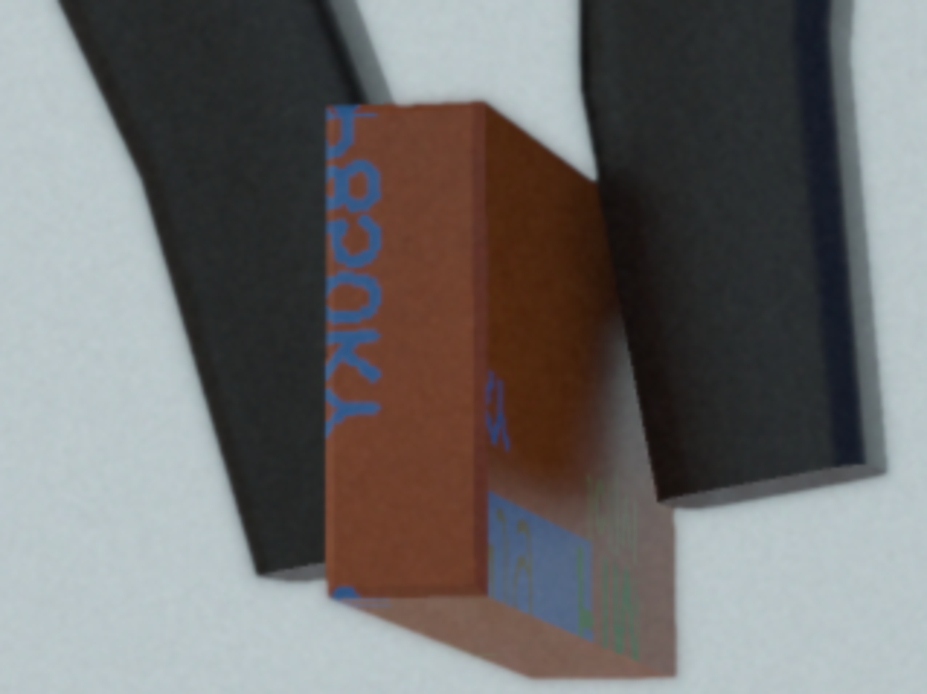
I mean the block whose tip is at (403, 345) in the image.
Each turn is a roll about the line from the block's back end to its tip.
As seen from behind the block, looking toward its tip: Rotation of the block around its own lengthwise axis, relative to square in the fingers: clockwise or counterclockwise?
counterclockwise
